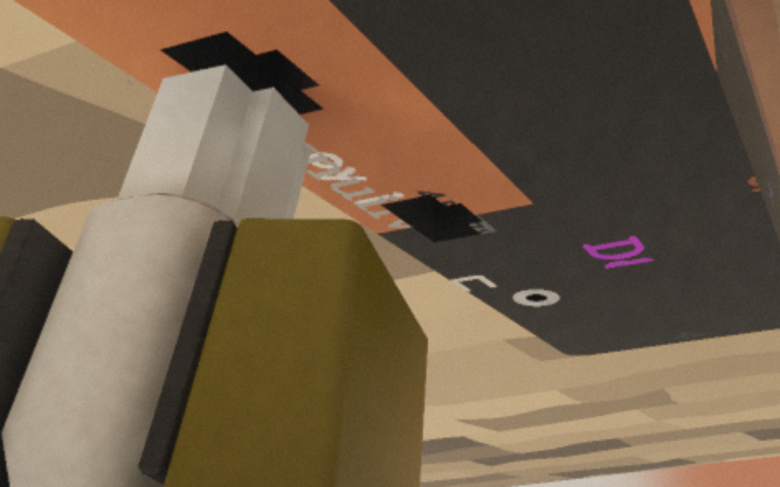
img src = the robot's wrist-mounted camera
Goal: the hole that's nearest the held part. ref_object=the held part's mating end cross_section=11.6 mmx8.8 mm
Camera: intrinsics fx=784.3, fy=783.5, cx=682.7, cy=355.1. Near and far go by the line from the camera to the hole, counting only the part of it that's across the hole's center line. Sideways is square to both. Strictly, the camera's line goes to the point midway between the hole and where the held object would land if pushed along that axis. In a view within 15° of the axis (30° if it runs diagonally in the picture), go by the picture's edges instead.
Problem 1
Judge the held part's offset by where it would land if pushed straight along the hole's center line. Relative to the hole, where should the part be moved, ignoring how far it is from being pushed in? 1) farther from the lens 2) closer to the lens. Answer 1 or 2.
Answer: 2
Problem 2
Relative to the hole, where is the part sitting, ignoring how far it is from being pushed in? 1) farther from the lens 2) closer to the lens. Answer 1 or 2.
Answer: 1
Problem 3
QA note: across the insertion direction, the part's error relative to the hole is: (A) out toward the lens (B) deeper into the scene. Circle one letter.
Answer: B
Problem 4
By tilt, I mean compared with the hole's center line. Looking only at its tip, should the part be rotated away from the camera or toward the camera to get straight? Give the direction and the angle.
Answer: Toward the camera, 7°
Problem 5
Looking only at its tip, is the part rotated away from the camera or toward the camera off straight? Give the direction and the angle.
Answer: Away from the camera, 7°
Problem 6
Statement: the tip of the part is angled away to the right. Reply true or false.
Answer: true
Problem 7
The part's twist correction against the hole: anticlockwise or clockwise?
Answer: The twist correction is anticlockwise.
